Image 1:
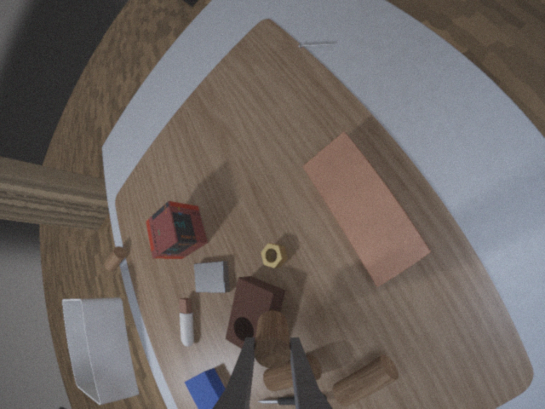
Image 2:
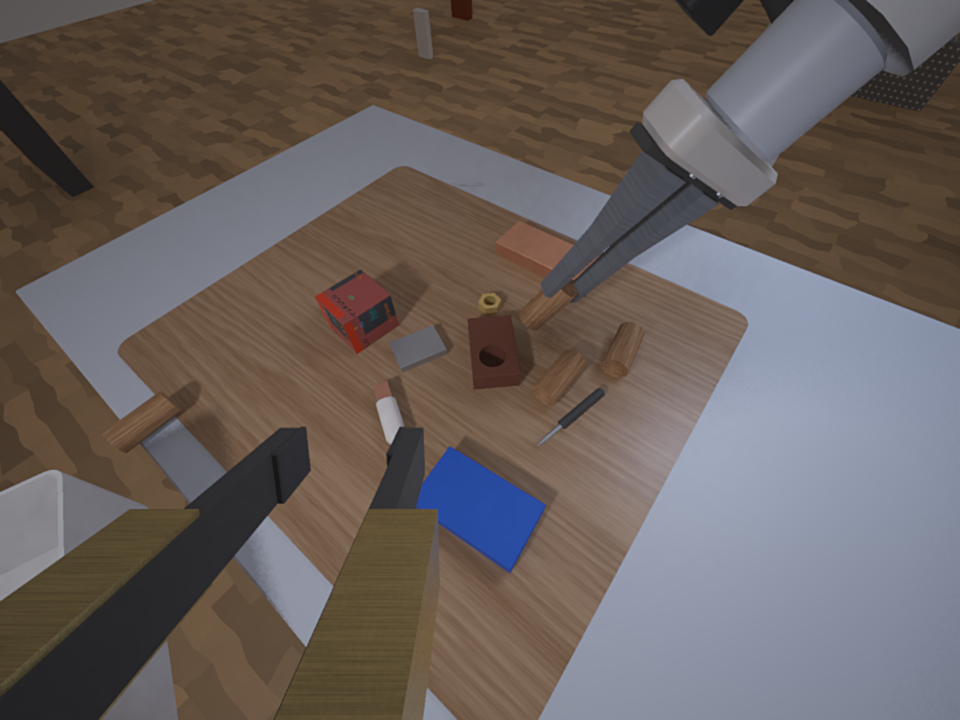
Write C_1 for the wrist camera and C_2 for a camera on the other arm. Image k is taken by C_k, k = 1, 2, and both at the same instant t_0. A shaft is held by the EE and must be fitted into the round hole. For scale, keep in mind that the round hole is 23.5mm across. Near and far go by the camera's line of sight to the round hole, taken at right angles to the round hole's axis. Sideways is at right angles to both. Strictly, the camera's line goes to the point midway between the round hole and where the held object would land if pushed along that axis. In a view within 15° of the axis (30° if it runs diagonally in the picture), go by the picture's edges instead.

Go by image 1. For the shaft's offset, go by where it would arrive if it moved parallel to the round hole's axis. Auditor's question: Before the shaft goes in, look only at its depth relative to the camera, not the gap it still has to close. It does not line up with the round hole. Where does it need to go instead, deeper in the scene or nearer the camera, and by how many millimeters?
Deeper in the scene, 42.7 mm
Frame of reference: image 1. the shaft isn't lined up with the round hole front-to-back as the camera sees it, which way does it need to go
back, away from the camera
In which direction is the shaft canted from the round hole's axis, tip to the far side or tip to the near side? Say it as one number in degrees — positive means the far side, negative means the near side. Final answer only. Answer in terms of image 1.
28
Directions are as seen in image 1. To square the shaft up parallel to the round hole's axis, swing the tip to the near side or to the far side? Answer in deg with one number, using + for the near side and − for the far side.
28
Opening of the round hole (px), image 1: [243, 329]
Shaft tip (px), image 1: [272, 324]
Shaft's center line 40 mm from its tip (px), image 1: [272, 348]
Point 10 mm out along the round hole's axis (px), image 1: [236, 331]
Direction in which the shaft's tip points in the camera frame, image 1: [0.00, 0.00, 1.00]
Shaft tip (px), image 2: [529, 319]
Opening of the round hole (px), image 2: [492, 355]
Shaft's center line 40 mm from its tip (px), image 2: [561, 290]
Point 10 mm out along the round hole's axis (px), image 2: [492, 348]
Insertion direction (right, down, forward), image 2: [0.03, 0.57, 0.82]
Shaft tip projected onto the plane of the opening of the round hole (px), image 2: [528, 329]
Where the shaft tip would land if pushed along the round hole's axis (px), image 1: [281, 320]
